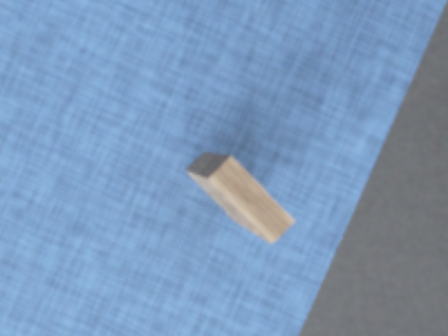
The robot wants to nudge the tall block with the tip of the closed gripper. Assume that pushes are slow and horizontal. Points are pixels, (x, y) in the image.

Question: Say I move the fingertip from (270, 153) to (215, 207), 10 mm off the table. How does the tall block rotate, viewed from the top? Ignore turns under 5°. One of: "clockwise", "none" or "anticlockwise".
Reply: clockwise
